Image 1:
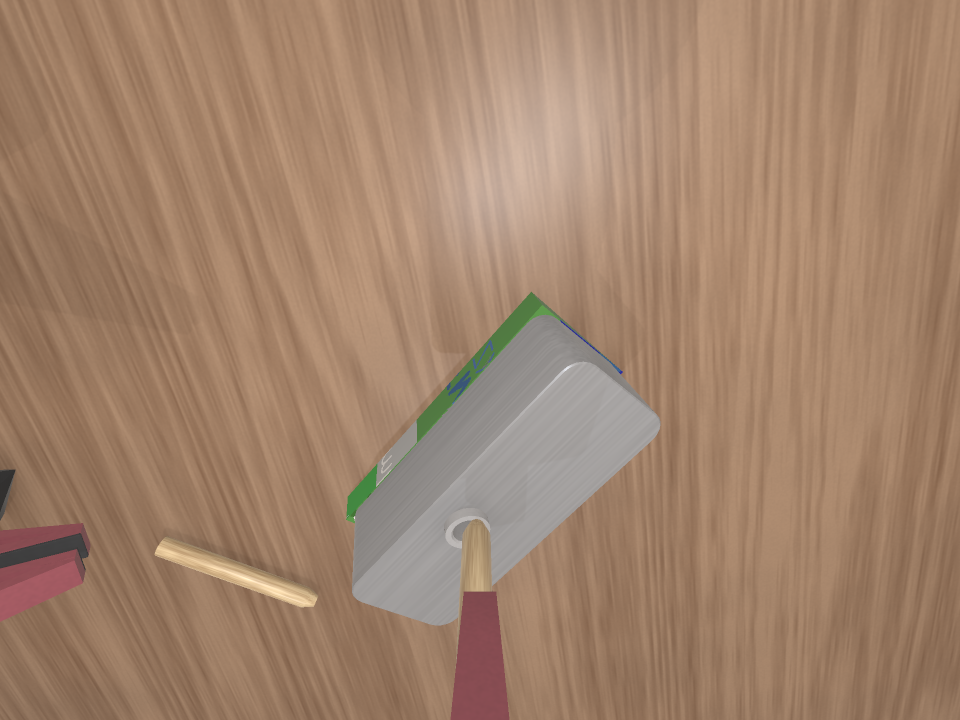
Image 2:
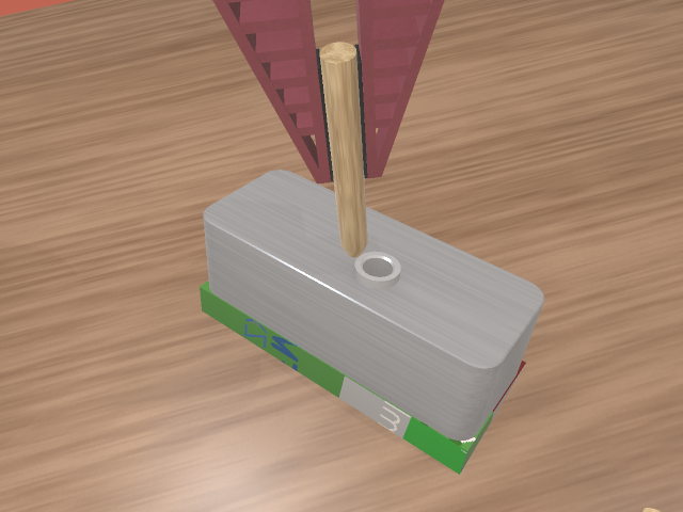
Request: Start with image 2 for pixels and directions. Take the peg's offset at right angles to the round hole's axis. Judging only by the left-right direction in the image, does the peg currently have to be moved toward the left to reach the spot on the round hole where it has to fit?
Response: No

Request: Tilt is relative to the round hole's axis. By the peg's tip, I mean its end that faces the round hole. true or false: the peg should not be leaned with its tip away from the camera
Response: true

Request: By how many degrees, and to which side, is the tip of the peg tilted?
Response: 7° to the right

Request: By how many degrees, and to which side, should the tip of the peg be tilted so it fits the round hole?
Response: 7° to the left

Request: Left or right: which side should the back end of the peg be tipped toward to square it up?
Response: Right
